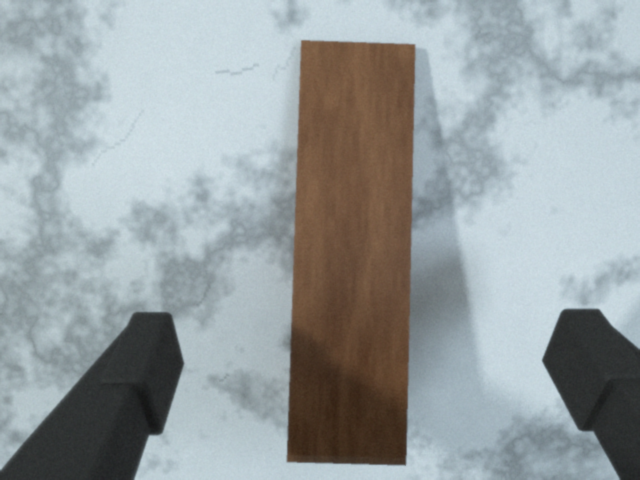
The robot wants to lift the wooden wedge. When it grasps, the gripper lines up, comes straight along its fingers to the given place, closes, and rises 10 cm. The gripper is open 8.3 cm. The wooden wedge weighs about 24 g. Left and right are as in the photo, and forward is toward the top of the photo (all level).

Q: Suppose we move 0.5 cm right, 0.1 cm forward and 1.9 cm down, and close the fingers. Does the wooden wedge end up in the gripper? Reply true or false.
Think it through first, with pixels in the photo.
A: Open fingertips: (218, 309) and (531, 306)
Their height above the table: 0.8 cm
Way in: clear.
The fingers overlap it by 1.6 cm from their tips.
Width at the pads: 2.9 cm
Once gripped, the pads press on it head-on.
Weight: about 24 g
Center of mass: (348, 294)
The pads can hold that.
Answer: true

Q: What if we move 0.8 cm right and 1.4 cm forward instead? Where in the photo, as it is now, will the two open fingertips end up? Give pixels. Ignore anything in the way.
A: (210, 275) and (589, 272)
